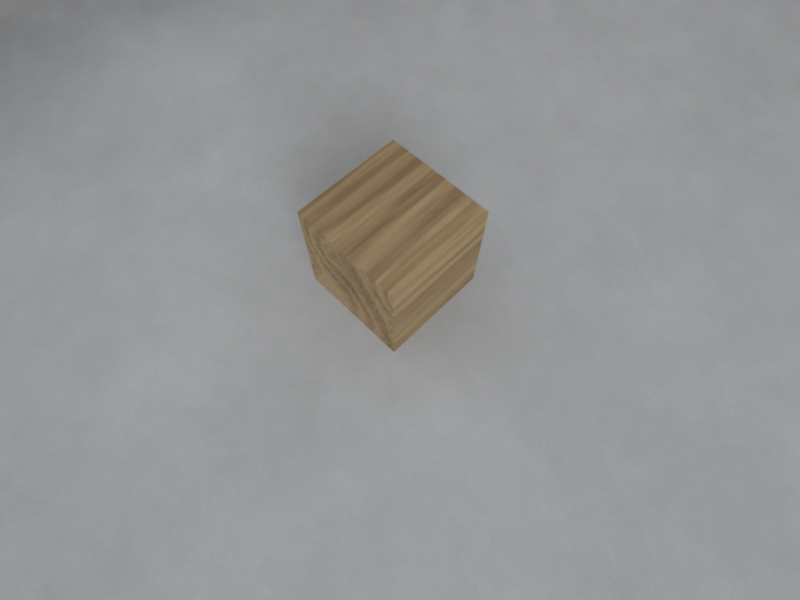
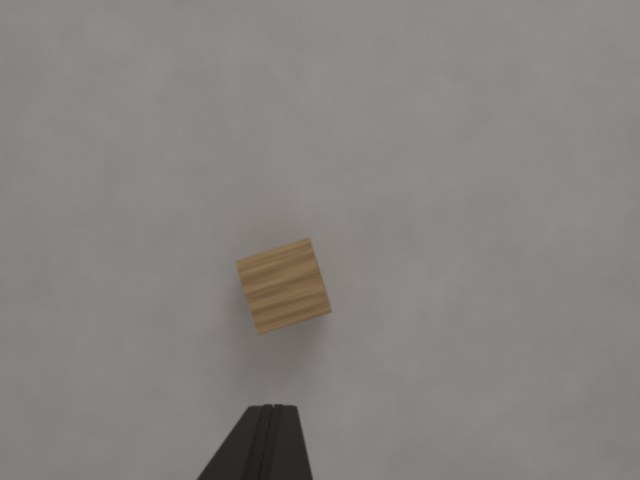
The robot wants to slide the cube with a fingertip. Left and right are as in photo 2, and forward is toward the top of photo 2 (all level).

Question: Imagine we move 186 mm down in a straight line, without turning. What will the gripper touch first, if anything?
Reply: The cube
